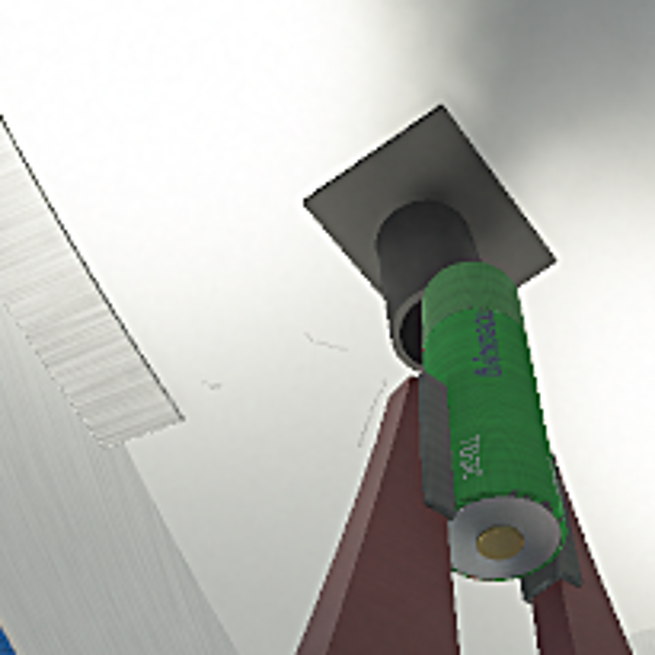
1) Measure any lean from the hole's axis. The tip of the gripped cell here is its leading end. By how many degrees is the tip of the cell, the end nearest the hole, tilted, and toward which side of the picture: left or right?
6° to the right

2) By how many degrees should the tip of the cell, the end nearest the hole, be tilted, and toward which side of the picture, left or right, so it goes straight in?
6° to the left

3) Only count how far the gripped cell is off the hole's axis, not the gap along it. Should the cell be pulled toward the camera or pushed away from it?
pushed

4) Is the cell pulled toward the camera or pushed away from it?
pulled

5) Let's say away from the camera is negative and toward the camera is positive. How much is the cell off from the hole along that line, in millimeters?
+11 mm

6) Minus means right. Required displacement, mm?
7 mm

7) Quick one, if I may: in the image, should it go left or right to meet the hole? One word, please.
left

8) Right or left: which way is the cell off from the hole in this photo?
It's off to the right.
